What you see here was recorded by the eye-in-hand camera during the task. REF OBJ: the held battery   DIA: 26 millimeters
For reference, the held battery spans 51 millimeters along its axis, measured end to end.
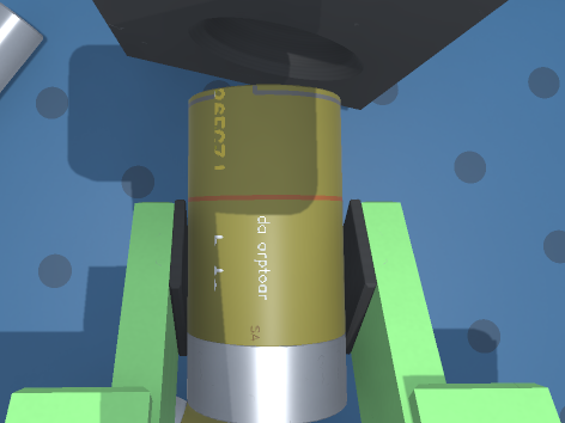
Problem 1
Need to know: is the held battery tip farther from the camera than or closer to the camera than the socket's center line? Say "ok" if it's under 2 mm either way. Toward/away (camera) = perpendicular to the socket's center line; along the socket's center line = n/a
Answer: ok
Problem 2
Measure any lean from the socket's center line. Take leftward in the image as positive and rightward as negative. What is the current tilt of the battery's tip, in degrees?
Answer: 13.2°
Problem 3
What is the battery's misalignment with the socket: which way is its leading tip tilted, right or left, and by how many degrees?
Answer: Left, 13.2 degrees
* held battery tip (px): (263, 99)
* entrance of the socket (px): (274, 52)
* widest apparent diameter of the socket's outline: 155 px
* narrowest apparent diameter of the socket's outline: 43 px
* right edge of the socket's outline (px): (350, 69)
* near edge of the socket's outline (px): (280, 28)
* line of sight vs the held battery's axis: 78.6 deg
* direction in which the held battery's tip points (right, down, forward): [0.00, -0.99, 0.10]
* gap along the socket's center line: 8.6 mm
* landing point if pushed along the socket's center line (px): (274, 52)
